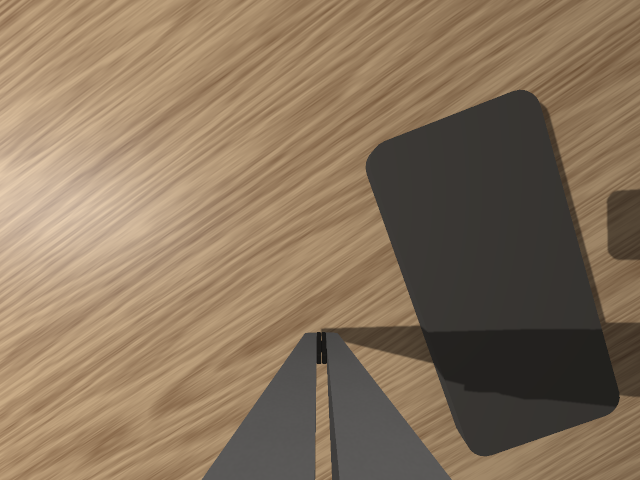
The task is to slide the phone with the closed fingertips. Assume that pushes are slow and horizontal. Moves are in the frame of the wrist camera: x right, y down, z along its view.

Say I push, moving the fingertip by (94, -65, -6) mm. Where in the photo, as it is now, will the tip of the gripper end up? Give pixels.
(522, 201)

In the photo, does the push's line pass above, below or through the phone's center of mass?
Above it

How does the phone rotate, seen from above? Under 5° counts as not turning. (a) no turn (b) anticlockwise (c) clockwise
c
